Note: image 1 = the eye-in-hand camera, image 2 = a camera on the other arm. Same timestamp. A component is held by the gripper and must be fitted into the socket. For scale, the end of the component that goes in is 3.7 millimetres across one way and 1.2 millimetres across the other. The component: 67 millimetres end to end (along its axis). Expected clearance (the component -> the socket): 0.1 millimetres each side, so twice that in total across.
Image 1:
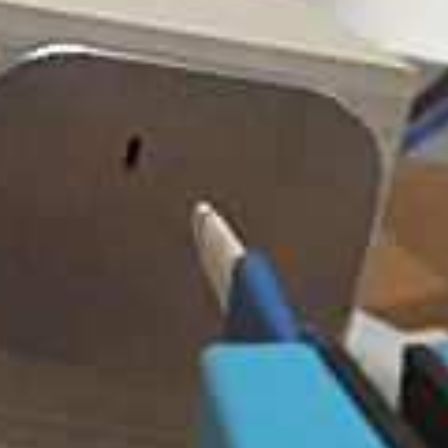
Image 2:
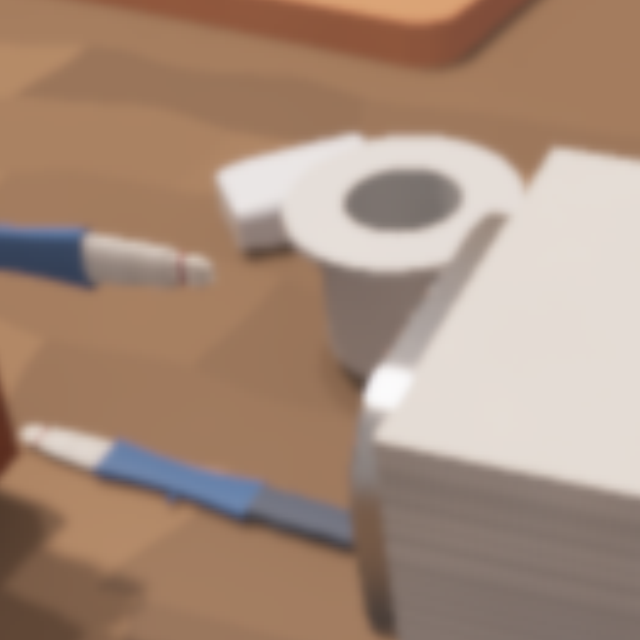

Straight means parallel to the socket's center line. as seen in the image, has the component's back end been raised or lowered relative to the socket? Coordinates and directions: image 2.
it's been lowered.
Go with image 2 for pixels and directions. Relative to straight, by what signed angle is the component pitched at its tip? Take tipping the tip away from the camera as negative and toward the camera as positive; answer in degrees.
+3°
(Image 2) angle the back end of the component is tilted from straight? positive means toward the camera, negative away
-3°
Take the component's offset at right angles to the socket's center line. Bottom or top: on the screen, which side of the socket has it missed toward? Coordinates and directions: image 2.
top
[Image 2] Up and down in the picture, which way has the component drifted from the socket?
Up
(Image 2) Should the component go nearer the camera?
No
